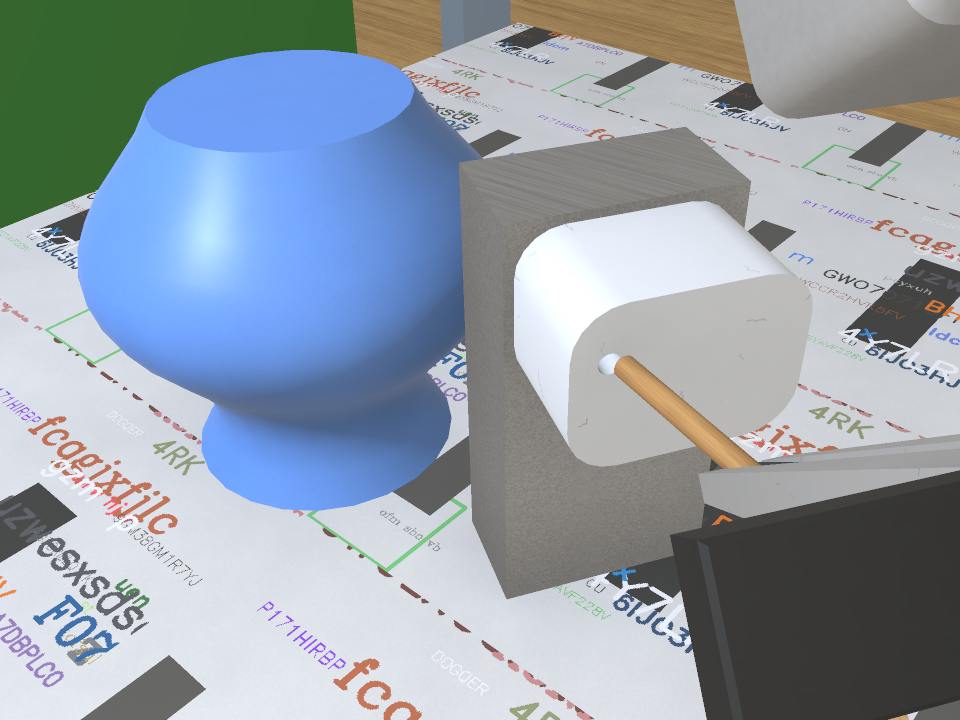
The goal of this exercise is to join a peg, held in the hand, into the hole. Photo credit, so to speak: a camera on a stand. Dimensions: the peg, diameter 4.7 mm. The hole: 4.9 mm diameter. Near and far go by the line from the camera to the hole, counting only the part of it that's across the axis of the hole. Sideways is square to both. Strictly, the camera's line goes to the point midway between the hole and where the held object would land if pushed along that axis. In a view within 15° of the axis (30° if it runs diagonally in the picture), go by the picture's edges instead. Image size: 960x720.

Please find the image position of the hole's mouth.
(609,364)
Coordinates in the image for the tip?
(622,364)
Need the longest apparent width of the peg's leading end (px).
20
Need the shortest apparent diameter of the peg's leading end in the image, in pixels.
12
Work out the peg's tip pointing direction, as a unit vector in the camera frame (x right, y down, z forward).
[-0.49, -0.50, 0.71]
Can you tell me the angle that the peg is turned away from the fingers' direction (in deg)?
42
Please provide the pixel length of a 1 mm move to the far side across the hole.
3.8
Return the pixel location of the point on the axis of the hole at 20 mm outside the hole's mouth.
(655,427)
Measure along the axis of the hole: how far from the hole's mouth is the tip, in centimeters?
0.33 cm
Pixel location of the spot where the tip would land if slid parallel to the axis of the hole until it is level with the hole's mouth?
(615,355)
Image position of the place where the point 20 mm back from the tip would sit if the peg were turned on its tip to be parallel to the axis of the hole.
(669,429)
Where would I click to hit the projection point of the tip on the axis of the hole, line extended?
(616,373)
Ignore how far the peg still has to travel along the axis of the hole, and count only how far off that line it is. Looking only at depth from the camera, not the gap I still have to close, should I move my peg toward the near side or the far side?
Toward the far side.
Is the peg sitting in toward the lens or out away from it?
in
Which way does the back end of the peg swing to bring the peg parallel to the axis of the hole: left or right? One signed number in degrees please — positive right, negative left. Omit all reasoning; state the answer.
-10
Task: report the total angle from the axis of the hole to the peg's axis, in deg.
12
